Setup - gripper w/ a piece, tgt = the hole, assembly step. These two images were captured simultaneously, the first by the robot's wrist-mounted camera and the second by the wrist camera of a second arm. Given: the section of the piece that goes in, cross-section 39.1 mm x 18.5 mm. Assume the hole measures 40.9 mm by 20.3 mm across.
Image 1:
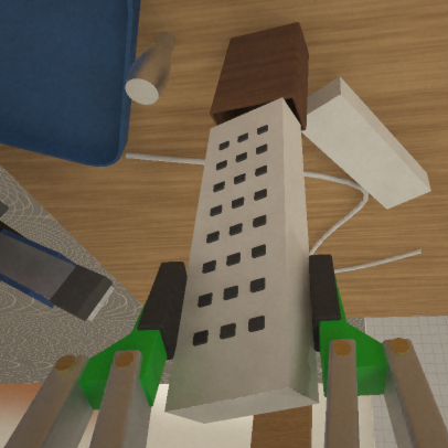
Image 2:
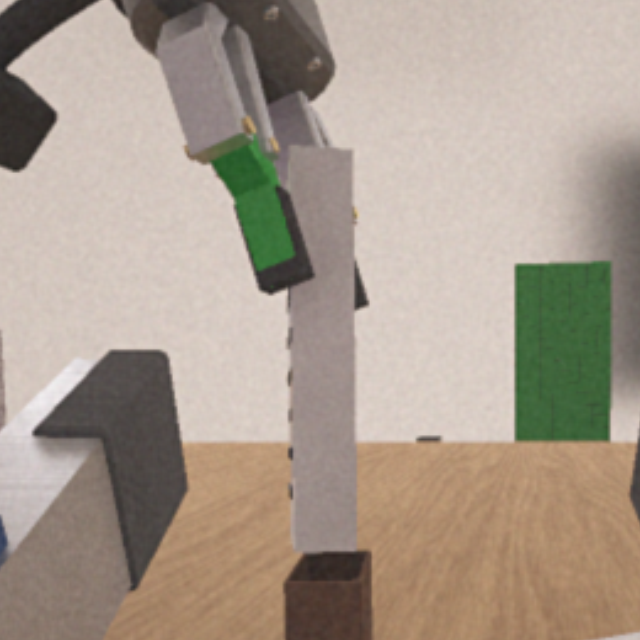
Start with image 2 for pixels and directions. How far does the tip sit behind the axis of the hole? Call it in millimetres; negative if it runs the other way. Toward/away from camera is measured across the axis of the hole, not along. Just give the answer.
1
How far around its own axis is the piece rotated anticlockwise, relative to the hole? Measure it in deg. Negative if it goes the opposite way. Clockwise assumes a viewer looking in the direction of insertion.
11
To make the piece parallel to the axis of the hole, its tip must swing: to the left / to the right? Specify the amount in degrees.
right, 1°
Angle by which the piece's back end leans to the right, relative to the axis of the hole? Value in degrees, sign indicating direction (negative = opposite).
1
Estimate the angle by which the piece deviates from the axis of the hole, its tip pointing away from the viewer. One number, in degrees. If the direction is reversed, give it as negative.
-4
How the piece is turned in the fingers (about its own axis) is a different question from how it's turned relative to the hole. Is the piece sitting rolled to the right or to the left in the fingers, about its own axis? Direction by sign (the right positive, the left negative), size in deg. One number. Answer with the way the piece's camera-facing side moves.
25
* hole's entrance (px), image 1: (258,121)
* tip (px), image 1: (255,126)
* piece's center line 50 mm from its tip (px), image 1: (251,209)
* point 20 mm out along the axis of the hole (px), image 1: (254,150)
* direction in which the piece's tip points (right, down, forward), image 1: [-0.04, -0.73, 0.68]
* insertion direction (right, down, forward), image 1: [0.03, -0.74, 0.67]
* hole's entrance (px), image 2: (330,564)
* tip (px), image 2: (321,543)
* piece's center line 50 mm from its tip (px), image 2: (320,386)
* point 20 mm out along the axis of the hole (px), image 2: (329,502)
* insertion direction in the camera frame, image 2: [0.01, 1.00, 0.08]
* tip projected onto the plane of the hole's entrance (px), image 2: (322,564)
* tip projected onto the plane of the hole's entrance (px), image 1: (257,117)
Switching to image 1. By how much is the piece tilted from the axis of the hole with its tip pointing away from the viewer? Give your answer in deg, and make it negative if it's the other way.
2
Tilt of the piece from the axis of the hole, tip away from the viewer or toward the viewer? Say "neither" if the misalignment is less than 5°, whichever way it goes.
neither
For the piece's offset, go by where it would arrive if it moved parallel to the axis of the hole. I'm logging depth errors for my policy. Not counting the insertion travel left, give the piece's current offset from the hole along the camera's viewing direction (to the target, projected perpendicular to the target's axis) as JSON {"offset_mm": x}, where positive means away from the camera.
{"offset_mm": -3}
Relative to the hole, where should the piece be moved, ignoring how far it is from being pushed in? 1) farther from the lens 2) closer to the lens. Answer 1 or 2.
1
